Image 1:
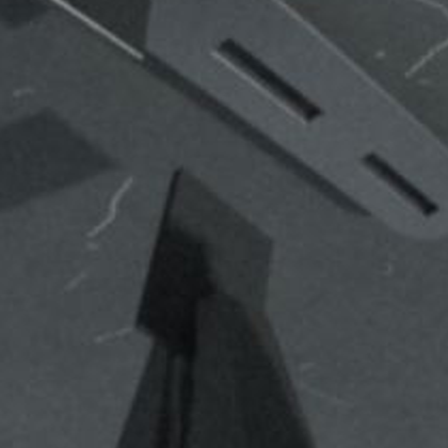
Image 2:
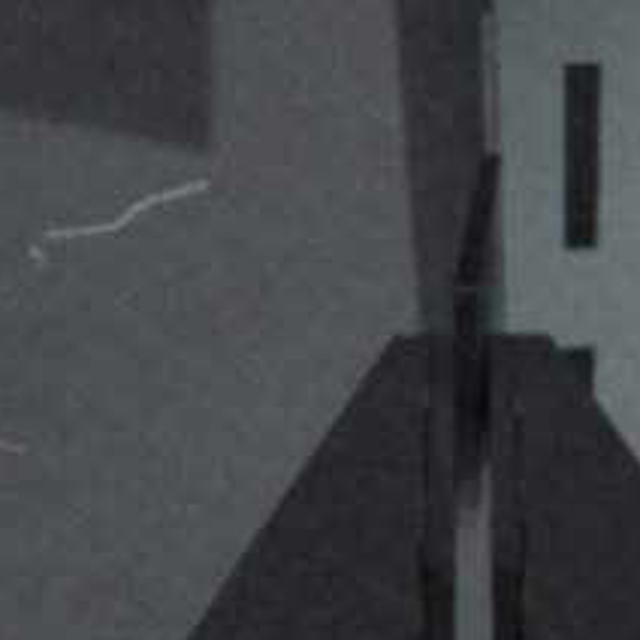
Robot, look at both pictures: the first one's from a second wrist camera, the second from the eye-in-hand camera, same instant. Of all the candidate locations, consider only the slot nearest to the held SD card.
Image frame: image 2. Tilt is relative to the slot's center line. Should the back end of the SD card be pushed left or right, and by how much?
Right, 4°
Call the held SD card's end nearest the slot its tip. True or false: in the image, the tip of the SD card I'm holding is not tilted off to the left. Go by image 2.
True
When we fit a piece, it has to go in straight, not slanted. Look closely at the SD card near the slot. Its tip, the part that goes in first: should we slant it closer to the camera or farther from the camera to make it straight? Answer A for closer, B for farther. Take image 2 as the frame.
A
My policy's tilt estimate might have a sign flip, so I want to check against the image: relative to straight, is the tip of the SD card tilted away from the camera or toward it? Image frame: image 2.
The tip is tilted away from the camera.
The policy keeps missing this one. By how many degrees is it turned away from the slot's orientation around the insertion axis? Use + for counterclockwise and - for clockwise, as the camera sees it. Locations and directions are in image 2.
-2°
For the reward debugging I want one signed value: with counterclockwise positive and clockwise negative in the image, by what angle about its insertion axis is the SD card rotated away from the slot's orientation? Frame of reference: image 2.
-2°
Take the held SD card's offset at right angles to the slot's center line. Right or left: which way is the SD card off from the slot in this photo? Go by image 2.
It's off to the left.
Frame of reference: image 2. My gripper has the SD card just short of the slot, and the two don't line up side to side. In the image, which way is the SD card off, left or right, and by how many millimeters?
Left, 12 mm
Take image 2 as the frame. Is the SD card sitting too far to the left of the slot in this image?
Yes
